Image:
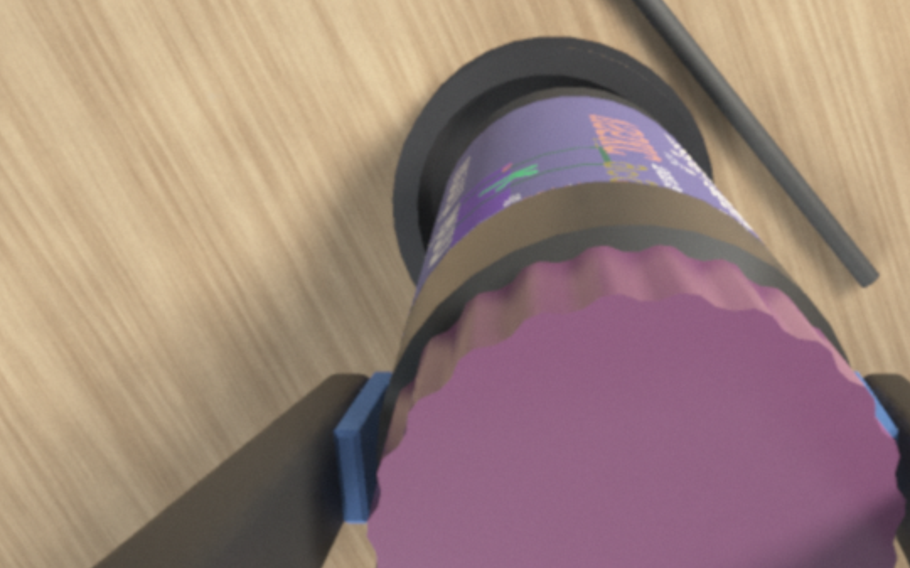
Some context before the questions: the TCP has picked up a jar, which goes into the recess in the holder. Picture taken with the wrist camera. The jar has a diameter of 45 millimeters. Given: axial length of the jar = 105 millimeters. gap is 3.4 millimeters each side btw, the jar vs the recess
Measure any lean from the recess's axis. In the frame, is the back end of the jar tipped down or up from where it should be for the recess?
down
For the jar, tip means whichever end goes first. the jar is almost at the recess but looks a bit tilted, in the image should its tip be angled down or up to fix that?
its tip should be angled down.
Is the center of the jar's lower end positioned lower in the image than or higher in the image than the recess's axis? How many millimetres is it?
higher, 2.0 mm
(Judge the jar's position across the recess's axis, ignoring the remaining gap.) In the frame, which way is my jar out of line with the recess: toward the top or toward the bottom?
top
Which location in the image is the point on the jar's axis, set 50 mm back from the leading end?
[591, 310]
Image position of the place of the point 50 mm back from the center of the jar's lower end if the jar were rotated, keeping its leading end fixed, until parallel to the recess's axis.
[551, 279]
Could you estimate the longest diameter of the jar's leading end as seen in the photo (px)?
226 px
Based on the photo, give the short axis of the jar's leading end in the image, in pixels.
222 px
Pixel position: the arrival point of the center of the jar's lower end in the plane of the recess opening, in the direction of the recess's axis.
[574, 206]
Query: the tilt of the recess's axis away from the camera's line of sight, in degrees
10.5°
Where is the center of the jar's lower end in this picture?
[571, 215]
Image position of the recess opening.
[552, 216]
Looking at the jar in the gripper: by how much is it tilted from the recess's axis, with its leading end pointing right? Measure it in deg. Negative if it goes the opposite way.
-6.0
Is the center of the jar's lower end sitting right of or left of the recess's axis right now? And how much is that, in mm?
right, 4.3 mm
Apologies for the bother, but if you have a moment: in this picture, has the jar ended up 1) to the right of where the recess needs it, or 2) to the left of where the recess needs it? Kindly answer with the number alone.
1
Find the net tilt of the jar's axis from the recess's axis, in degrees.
7.7°
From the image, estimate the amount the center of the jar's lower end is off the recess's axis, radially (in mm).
4.7 mm
